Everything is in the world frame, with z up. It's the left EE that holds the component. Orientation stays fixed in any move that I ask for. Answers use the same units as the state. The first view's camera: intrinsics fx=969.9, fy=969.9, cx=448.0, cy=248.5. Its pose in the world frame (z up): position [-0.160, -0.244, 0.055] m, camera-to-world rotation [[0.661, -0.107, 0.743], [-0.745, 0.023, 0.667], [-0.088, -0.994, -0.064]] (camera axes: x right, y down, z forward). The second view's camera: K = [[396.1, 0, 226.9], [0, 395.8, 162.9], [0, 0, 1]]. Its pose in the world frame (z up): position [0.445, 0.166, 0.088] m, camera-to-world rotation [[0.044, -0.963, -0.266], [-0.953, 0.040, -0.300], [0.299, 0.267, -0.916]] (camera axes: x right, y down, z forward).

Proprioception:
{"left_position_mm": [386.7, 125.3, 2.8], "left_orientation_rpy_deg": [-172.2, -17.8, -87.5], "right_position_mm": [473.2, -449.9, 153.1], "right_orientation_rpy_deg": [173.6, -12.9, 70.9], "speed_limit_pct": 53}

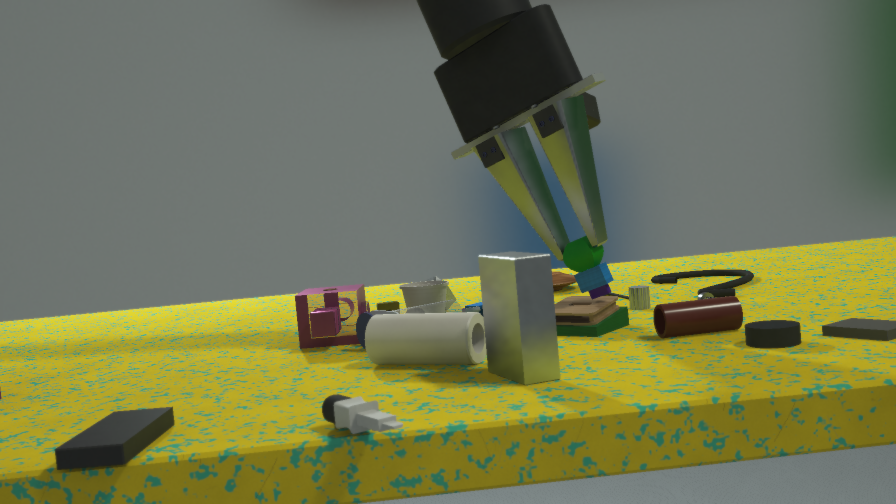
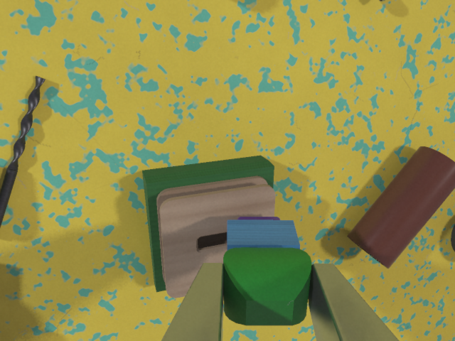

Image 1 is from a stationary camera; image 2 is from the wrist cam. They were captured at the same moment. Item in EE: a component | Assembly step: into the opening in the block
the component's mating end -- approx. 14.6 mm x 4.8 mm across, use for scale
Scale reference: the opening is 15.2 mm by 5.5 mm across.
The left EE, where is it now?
[386.7, 125.3, 2.8]
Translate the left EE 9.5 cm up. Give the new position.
[386.7, 125.3, 97.8]
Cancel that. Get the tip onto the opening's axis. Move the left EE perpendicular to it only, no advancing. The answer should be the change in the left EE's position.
[-8.5, 12.2, -1.1]
